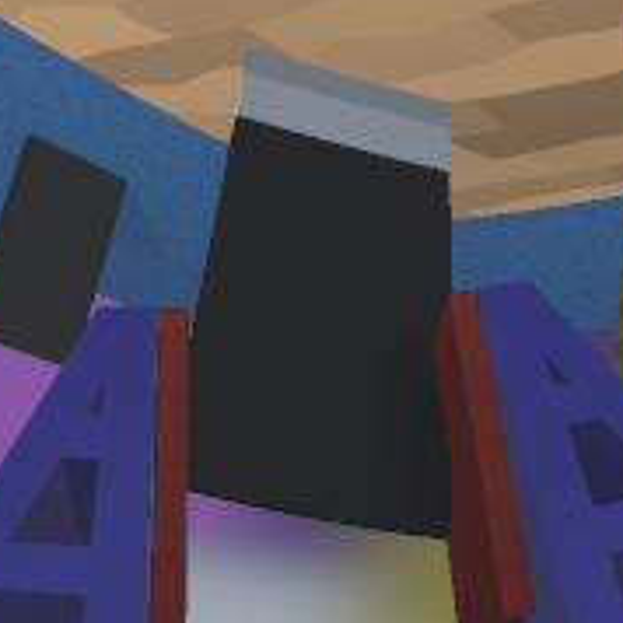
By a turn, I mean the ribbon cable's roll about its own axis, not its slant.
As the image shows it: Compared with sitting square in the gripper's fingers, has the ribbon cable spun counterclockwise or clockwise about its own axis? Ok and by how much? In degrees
clockwise, 18 deg
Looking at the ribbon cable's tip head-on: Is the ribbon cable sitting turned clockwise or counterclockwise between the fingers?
counterclockwise
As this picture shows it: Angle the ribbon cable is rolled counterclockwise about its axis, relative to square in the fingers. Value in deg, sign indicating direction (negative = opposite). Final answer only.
-18
